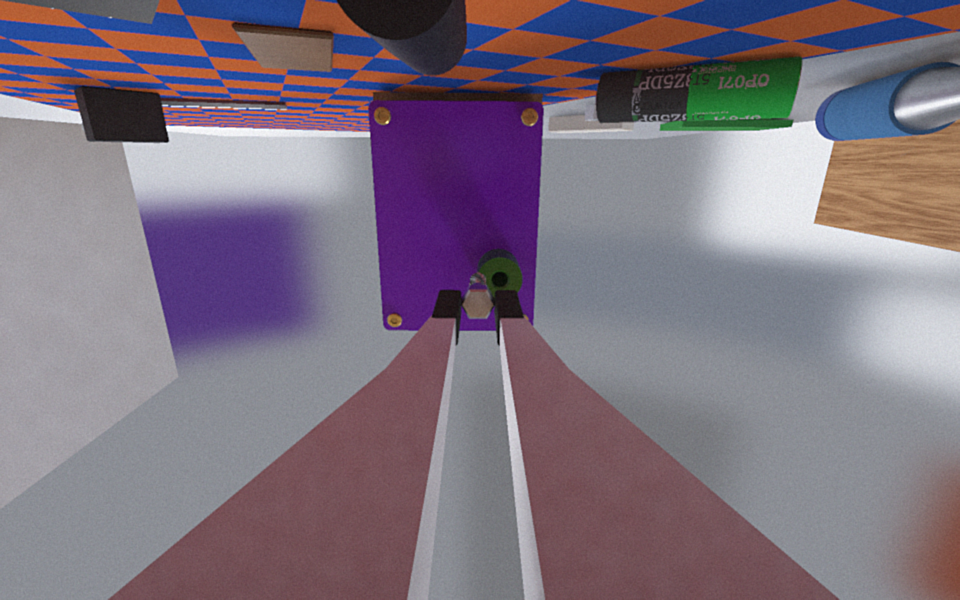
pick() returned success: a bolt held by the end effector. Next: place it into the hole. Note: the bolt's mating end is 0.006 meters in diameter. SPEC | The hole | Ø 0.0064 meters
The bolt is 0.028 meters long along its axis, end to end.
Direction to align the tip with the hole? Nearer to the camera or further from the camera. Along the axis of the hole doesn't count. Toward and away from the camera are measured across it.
Further
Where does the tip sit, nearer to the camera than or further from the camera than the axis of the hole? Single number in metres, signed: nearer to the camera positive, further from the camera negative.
0.0029
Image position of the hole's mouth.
(499, 279)
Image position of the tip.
(478, 279)
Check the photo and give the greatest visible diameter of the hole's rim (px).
17 px
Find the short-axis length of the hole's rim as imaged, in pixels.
16 px
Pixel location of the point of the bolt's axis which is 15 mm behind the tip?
(478, 292)
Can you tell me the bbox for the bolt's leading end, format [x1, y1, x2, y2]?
[470, 272, 485, 287]
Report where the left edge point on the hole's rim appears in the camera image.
(491, 280)
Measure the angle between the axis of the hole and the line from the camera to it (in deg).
15.9°
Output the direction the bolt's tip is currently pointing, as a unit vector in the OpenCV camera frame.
[0.00, -0.31, 0.95]
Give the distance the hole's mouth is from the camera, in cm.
16.6 cm
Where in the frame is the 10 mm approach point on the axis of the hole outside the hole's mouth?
(501, 287)
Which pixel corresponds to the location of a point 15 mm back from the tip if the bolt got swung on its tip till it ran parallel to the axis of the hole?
(478, 292)
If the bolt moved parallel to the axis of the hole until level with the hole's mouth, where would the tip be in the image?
(478, 274)
